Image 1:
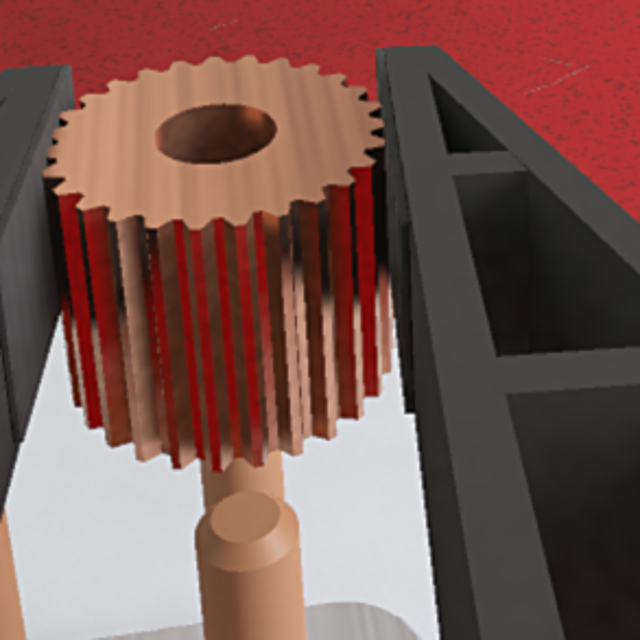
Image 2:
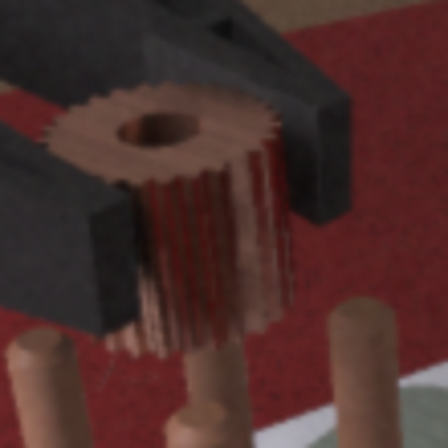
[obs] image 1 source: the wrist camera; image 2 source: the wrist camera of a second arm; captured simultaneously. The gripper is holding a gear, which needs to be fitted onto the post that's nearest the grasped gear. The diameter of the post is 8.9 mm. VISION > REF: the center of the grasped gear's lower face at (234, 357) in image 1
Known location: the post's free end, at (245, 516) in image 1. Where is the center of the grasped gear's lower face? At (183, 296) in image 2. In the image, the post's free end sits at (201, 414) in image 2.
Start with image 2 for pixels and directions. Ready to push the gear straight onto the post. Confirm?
Yes. It's lined up and straight, so slide it straight on.
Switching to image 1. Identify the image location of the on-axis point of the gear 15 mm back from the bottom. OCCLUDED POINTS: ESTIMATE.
(220, 196)
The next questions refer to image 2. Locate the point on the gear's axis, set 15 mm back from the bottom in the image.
(166, 176)
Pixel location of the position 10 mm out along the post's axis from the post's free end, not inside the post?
(191, 343)
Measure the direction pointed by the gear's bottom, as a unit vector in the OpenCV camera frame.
[0.06, 0.83, 0.56]
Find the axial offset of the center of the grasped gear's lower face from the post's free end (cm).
1.6
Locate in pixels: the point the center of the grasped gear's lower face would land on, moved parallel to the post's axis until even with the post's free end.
(200, 415)
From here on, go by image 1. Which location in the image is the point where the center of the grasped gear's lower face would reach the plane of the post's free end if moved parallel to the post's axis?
(247, 516)
